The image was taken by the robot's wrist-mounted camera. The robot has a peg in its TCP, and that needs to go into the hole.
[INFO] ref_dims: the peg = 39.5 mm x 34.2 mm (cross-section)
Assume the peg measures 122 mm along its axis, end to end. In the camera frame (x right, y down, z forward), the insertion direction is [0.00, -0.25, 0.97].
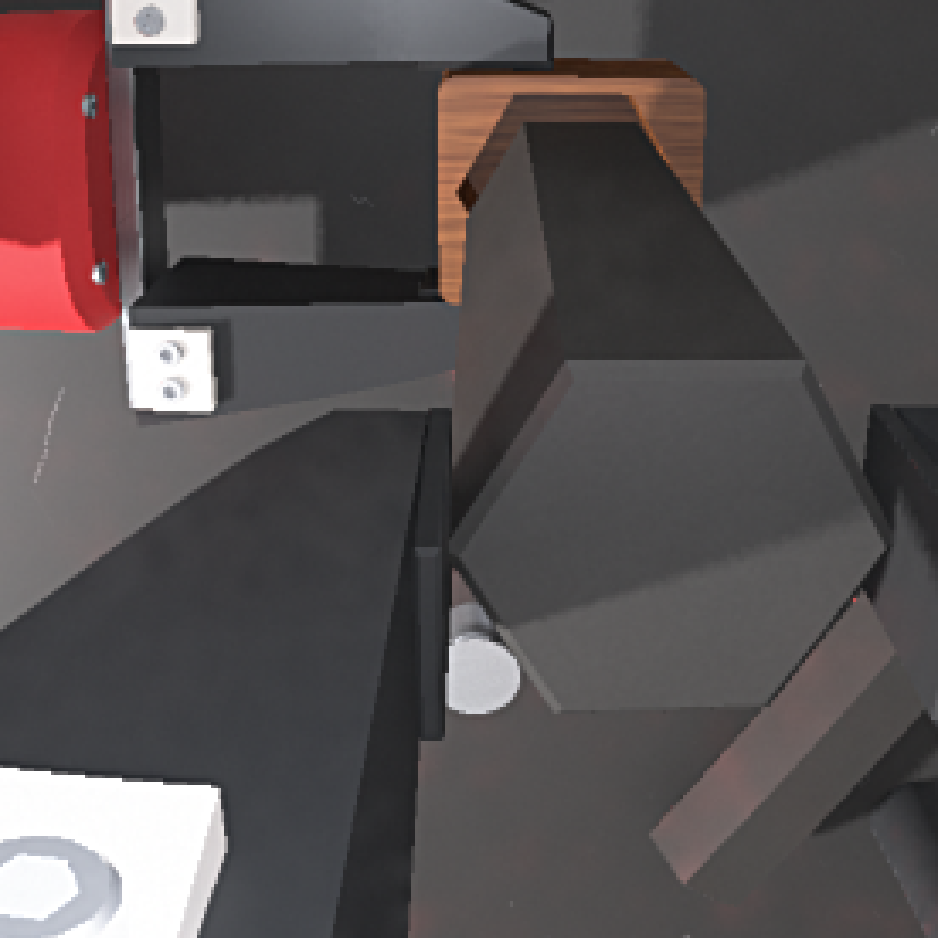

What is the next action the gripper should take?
It's lined up and straight, so guide it straight in.
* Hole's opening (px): (571, 193)
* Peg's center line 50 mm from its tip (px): (603, 301)
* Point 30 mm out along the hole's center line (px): (582, 231)
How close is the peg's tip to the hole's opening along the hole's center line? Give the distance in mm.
Hard to tell from nearly end-on: probably 10 to 35 mm. A look from the side would settle it.
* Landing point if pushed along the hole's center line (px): (571, 193)
